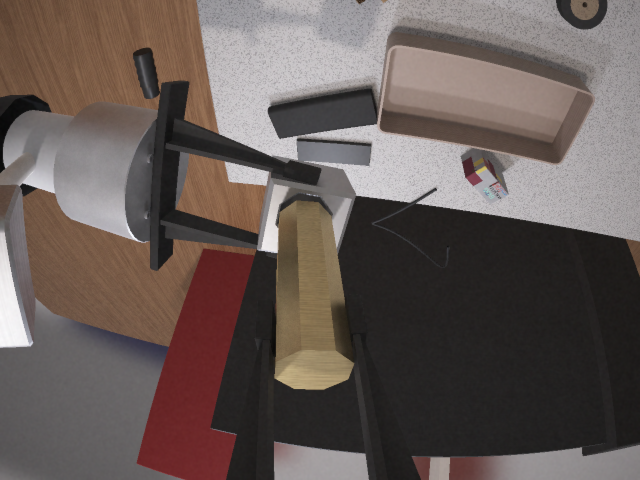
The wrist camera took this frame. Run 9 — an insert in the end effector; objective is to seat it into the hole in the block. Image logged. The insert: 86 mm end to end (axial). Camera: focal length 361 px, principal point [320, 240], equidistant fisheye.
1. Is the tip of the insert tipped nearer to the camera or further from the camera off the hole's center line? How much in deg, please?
9° nearer

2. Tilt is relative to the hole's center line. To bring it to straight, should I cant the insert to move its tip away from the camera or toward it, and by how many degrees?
Tip away from the camera, 9°

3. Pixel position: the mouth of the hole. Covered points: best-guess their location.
[303, 219]

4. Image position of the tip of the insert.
[304, 222]

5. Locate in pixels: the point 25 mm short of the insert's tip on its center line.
[306, 254]

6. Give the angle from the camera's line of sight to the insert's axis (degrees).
36

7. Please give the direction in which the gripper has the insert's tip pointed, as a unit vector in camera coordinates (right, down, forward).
[-0.07, -0.62, 0.78]

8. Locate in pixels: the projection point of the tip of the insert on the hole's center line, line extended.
[304, 222]

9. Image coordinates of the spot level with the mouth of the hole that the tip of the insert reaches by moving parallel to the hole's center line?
[304, 219]
